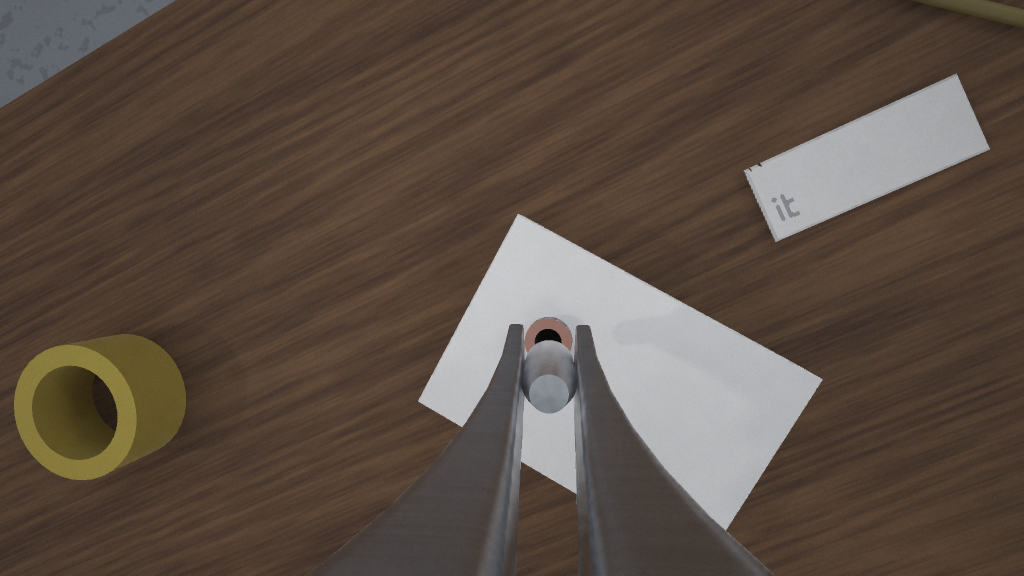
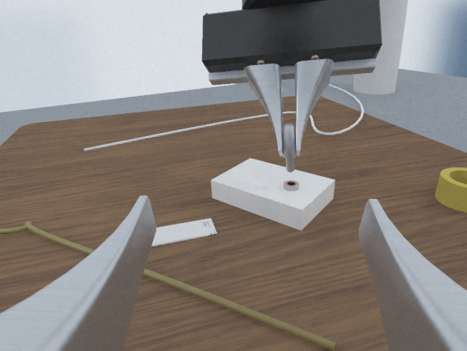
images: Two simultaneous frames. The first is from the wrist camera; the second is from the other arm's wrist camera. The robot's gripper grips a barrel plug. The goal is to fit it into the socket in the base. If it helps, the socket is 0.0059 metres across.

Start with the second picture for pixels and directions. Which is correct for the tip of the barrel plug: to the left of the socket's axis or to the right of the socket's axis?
Left

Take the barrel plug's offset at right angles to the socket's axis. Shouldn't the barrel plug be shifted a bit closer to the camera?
Yes

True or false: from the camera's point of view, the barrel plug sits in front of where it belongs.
False

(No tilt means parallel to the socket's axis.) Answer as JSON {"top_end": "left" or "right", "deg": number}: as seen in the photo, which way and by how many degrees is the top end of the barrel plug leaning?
{"top_end": "left", "deg": 4}

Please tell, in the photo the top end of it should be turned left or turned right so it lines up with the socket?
right
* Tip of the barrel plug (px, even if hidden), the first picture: (549, 353)
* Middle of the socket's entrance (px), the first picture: (548, 342)
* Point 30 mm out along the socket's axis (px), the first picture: (535, 373)
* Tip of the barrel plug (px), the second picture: (290, 171)
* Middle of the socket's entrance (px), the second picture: (291, 183)
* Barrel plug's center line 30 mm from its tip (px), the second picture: (288, 128)
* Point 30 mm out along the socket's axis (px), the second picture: (292, 141)
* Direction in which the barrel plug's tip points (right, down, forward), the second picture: [0.10, 0.90, 0.42]
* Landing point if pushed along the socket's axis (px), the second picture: (289, 183)
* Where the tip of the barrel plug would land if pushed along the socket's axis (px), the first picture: (552, 345)
